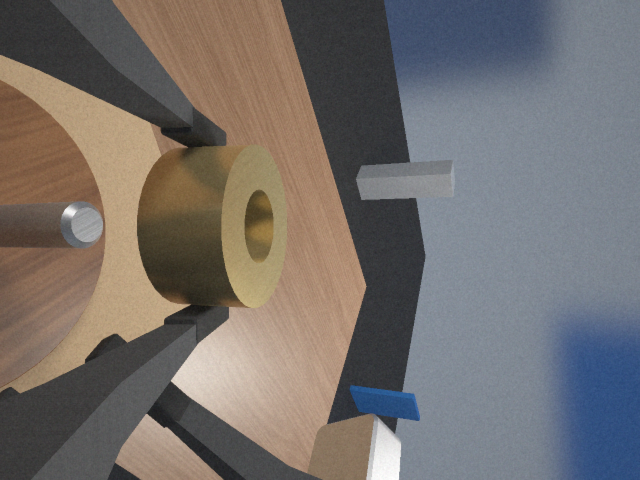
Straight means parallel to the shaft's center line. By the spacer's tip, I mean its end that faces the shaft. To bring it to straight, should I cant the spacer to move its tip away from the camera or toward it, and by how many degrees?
Tip away from the camera, 8.1°
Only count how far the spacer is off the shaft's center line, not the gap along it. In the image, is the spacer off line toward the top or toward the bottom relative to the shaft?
Toward the bottom
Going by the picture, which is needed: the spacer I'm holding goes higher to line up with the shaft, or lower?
higher
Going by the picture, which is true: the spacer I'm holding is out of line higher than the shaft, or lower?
lower
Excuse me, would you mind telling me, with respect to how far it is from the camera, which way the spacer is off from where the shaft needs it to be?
Too near the camera
